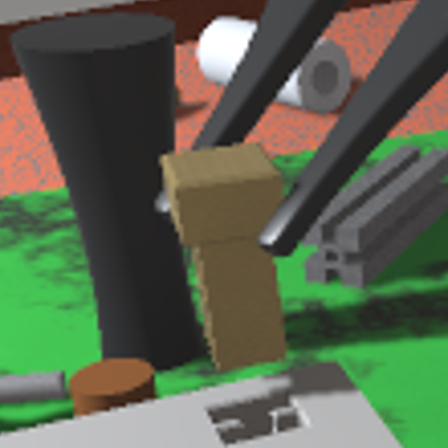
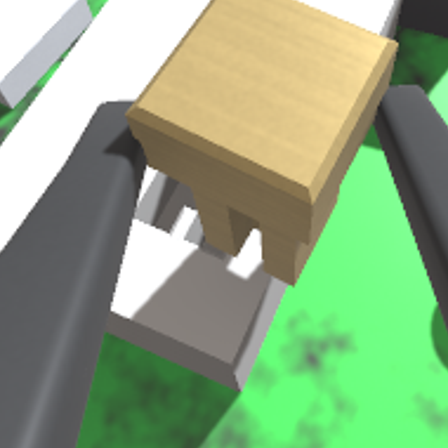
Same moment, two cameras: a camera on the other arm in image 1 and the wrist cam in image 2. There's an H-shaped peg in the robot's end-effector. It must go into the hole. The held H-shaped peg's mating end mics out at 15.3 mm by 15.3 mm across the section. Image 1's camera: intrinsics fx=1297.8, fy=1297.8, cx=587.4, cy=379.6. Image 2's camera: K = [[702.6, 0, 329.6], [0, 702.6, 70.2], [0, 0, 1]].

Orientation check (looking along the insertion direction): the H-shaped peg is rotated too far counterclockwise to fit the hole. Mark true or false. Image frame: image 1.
False

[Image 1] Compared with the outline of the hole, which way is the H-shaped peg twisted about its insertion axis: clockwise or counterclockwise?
It's twisted clockwise.

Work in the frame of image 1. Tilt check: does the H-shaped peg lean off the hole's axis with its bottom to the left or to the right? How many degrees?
0°

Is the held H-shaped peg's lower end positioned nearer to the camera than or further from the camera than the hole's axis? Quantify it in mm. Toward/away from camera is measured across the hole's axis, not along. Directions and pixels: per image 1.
Further, 16 mm

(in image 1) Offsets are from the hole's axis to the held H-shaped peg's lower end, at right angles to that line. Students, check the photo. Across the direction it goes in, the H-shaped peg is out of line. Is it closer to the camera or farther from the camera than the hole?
Farther

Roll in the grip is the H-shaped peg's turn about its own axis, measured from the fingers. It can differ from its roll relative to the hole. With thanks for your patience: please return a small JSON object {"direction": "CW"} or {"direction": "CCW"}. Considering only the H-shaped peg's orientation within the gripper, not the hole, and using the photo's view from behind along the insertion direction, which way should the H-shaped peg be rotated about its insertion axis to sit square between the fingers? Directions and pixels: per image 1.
{"direction": "CCW"}
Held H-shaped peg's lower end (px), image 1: (247,351)
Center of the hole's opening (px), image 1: (257,415)
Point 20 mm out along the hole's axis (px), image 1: (245,333)
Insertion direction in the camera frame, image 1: [0.01, 0.88, 0.48]
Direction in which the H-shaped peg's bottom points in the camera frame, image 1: [0.01, 0.88, 0.48]
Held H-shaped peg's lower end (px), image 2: (273,222)
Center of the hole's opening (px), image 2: (199,190)
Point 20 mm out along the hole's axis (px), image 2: (185,138)
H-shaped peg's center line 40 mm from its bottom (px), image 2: (268,94)
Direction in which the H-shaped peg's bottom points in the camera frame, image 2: [-0.05, 0.54, 0.84]
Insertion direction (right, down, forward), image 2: [-0.05, 0.54, 0.84]
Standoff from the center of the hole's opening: 8 mm
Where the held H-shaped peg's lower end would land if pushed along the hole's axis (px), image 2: (274,239)
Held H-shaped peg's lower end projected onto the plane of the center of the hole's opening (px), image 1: (252,382)
